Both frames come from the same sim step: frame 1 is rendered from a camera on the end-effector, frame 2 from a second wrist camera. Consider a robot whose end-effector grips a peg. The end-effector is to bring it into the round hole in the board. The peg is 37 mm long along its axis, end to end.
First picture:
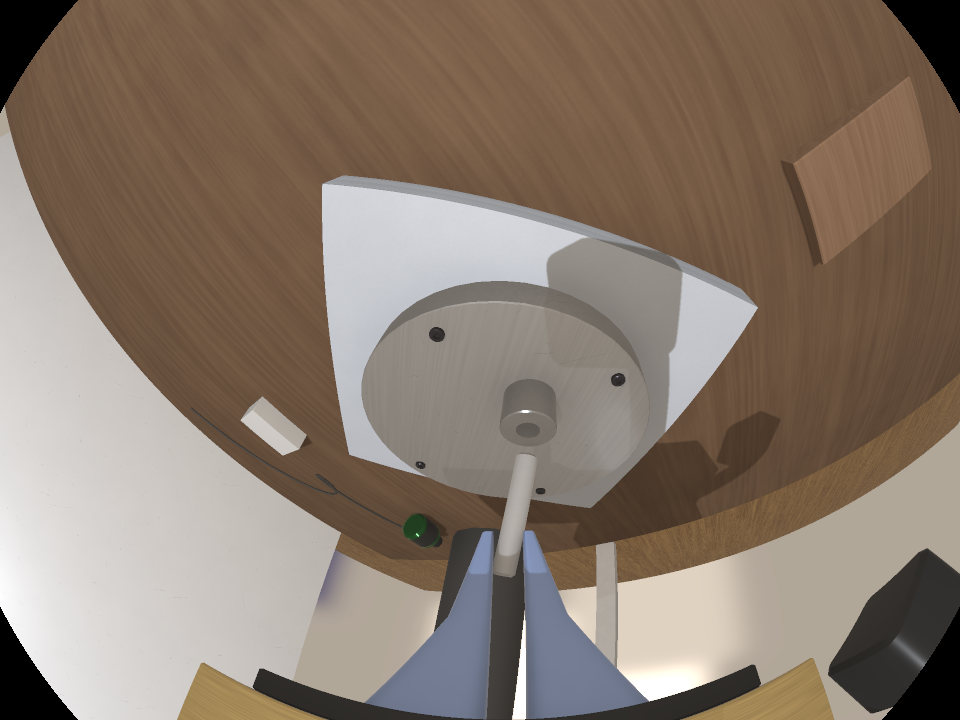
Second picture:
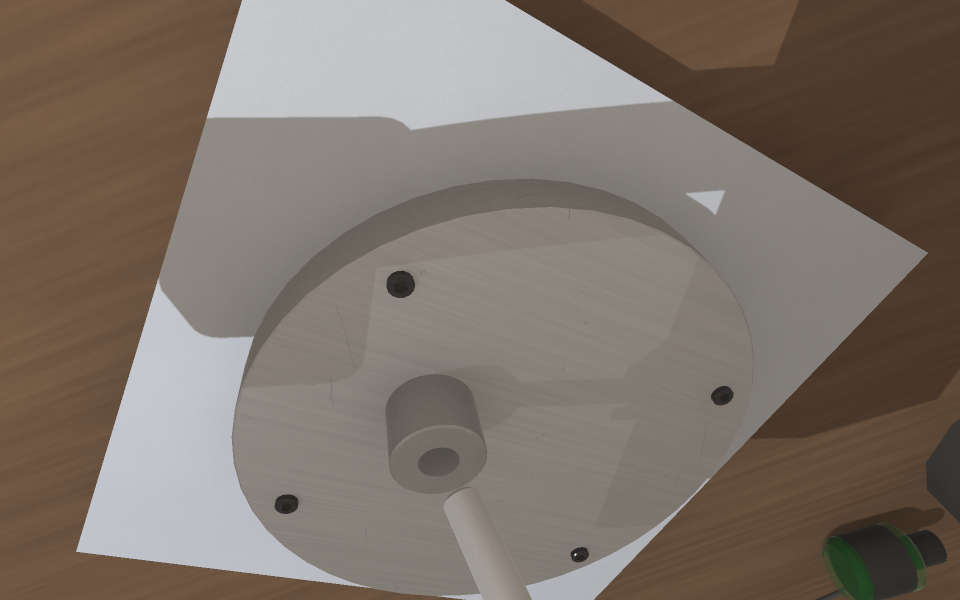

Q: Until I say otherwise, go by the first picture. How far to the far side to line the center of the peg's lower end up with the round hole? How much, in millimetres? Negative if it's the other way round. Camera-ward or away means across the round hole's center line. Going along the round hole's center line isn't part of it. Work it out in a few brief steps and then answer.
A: The first picture: leading end at [527, 455], round hole at [528, 430]
The second picture: leading end at [459, 495], round hole at [439, 462]
Let g be the gap along the axis, d the offset away from the first picture's camera, and s the offset to the right in the first picture
s ≈ 0.3 mm
In the first picture it looks 7.6 mm out along the axis: 0.78 g + 0.62 d = 7.6
In the second picture it looks 2.6 mm across the axis (right is positive): 0.96 d + 0.29 s = 2.6
Solving: g = 7.7 mm, d = 2.6 mm
Answer: -2.6

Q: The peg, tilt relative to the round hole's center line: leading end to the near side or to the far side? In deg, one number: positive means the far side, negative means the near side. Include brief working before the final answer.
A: If it were straight, the peg would be seen about 56° from end-on
It's seen about 72° from end-on
Its back end leans 72 - 56 = 16° to the far side, so its leading end points to the near side
Answer: -16

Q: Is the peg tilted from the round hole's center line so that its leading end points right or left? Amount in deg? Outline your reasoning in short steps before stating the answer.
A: Leading end at [527, 455]
30 mm back along its center line: [507, 552]
If it were straight, that would be at [520, 548]
The difference has a component of 12.2 px left
At about 3.74 px/mm, that's 12.2 / 3.74 = 3.3 mm
Its back end leans asin(3.3 / 30) = 6° that way, so its leading end points right
Answer: 6 degrees right
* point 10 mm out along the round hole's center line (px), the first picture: [526, 456]
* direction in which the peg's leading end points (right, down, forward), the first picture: [0.22, -0.82, 0.53]
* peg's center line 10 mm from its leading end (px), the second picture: [483, 548]
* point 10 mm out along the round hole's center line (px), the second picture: [446, 508]
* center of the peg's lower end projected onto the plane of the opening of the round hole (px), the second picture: [453, 461]
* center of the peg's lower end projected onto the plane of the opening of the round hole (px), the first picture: [528, 435]

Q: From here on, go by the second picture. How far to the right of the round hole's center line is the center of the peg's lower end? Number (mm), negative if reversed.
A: 2.6
